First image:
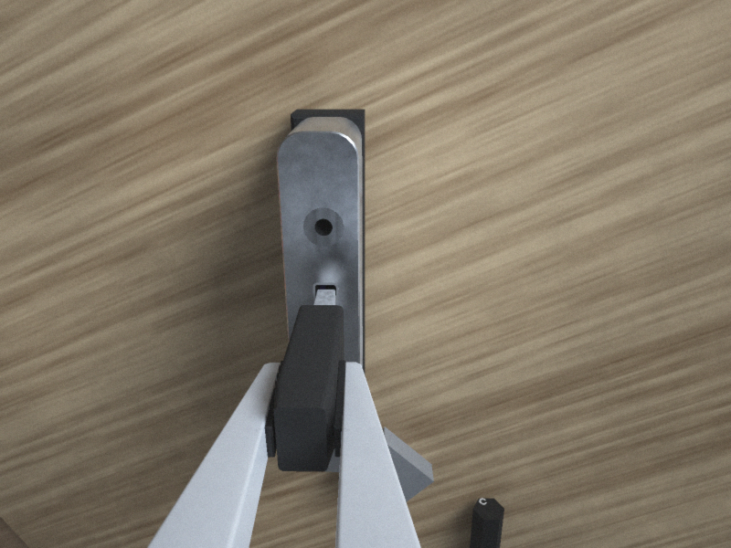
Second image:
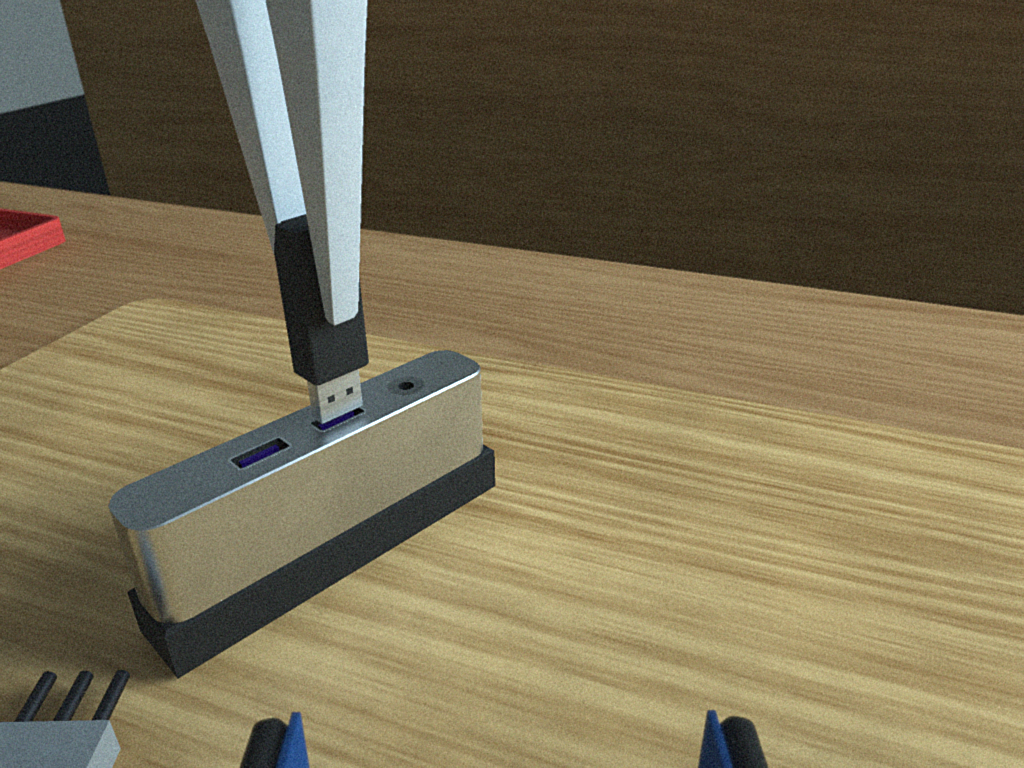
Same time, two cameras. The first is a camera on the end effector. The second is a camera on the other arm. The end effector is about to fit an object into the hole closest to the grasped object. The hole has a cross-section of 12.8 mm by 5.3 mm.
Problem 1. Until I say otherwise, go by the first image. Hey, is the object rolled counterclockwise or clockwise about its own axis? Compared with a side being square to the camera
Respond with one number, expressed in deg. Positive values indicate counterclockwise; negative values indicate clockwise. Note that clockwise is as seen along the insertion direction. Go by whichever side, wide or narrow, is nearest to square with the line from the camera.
+12
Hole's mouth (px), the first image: (326, 307)
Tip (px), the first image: (327, 310)
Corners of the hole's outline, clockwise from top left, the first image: (314, 284), (336, 284), (337, 329), (316, 329)
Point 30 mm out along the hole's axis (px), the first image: (313, 373)
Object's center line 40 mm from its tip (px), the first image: (307, 409)
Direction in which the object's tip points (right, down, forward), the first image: [0.02, -0.39, 0.92]
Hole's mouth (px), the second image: (338, 417)
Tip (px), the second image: (338, 411)
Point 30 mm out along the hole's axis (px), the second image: (322, 306)
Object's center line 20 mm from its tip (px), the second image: (327, 338)
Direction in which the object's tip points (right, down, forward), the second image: [0.01, 0.87, 0.50]
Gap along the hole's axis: 1.8 mm
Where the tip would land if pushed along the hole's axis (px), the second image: (338, 417)
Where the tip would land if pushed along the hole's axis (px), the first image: (327, 307)

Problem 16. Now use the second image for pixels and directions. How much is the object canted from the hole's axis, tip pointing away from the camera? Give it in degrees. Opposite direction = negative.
0
